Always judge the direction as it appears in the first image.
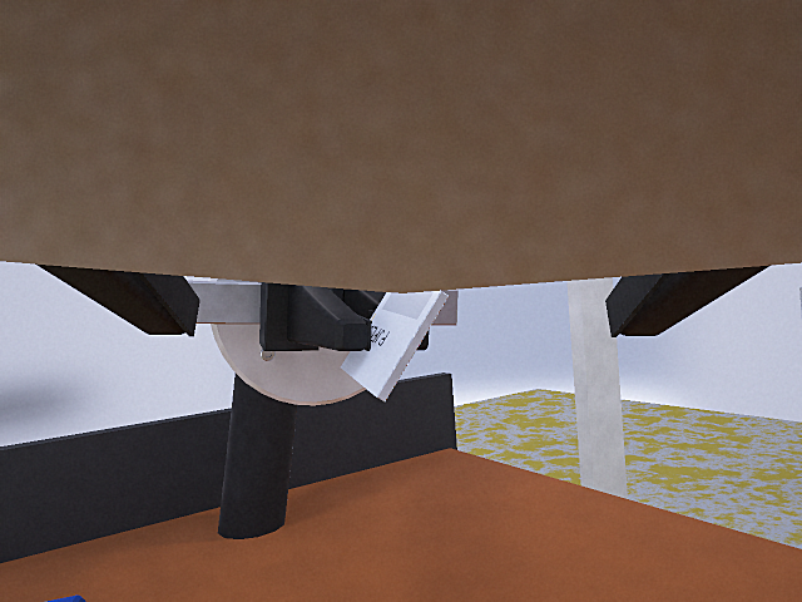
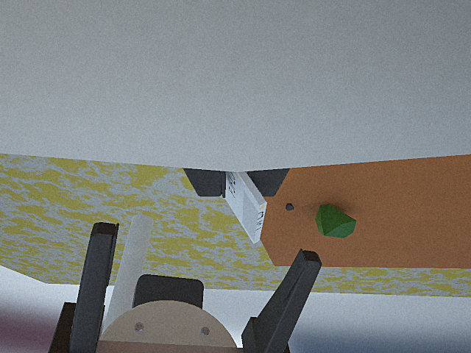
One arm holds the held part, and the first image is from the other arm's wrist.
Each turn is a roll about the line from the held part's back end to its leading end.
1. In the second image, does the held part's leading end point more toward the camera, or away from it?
away
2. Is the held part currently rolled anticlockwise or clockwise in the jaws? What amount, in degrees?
clockwise, 30.8°
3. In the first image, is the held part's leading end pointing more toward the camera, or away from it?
toward
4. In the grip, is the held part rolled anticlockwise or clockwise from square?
clockwise
